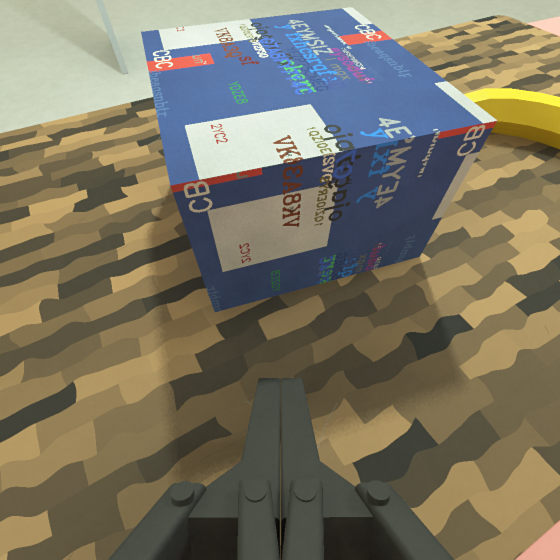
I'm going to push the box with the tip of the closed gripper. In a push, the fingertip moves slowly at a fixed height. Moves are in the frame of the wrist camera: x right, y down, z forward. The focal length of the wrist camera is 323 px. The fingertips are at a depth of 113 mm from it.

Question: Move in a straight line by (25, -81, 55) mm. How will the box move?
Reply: It slides, and turns counterclockwise by about 15° (seen from above).
